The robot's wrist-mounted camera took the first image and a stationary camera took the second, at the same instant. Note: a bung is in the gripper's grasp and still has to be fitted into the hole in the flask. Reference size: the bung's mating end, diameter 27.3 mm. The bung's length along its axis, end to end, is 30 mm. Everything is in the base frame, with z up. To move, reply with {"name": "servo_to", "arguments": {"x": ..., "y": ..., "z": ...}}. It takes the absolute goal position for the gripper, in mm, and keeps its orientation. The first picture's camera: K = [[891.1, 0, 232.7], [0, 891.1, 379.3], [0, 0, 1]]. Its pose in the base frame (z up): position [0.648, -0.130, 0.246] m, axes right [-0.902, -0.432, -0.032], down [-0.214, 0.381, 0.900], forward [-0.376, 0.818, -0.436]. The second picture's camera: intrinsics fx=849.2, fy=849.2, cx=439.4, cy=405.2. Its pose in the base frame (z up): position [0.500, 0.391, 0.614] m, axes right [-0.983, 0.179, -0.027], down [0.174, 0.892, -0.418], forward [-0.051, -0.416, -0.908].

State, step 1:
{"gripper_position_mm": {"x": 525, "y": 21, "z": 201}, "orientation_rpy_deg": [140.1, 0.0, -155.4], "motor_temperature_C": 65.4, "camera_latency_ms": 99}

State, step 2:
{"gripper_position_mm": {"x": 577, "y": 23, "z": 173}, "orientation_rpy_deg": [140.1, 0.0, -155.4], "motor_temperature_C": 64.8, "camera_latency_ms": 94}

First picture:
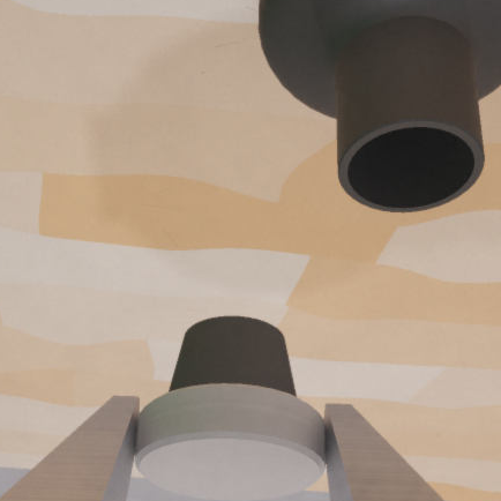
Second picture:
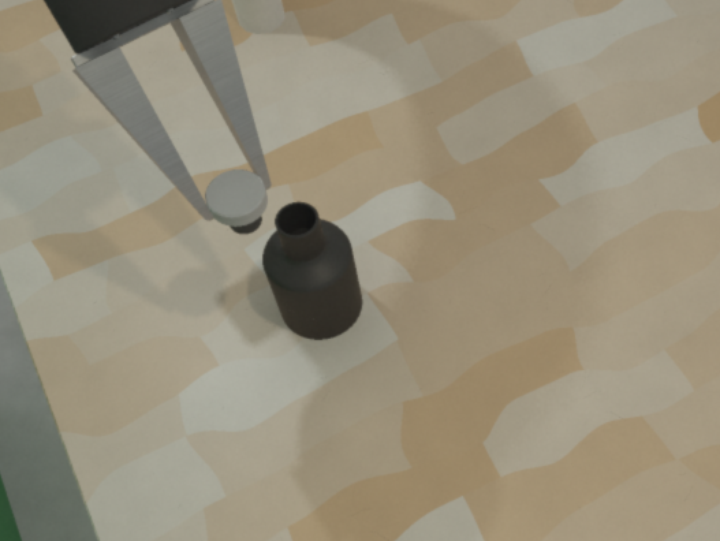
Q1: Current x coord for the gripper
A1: 577 mm

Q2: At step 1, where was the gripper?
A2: {"x": 525, "y": 21, "z": 201}

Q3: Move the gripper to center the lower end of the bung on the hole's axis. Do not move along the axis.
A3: {"name": "servo_to", "arguments": {"x": 547, "y": -3, "z": 173}}

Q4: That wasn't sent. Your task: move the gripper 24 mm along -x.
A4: {"name": "servo_to", "arguments": {"x": 553, "y": 23, "z": 173}}
